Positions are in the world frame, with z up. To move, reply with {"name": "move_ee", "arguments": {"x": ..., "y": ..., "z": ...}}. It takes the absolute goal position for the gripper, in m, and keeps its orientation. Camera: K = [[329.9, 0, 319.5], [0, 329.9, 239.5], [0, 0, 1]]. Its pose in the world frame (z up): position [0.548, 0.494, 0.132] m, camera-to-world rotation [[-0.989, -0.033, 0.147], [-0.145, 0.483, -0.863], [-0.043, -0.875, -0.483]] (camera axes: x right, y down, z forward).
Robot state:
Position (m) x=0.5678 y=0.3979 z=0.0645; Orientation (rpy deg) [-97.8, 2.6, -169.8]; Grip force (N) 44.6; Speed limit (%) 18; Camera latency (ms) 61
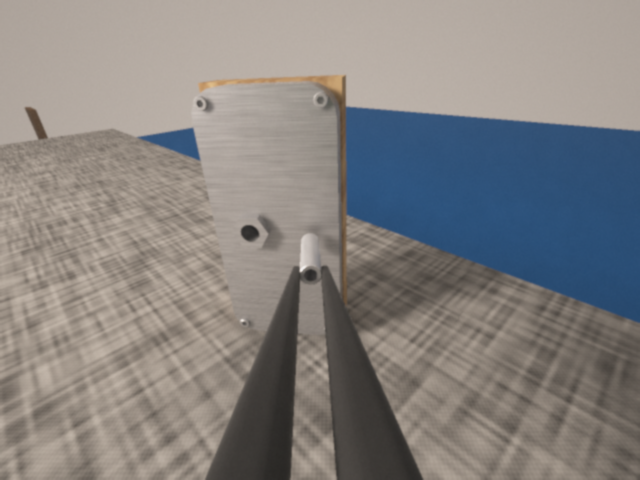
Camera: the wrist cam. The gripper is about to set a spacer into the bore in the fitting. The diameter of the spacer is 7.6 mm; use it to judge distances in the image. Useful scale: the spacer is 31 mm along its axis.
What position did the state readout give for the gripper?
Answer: x=0.5678 y=0.3979 z=0.0645

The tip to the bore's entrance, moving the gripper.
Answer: {"name": "move_ee", "arguments": {"x": 0.5946, "y": 0.3969, "z": 0.0670}}

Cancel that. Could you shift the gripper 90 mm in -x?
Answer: {"name": "move_ee", "arguments": {"x": 0.4778, "y": 0.3979, "z": 0.0645}}
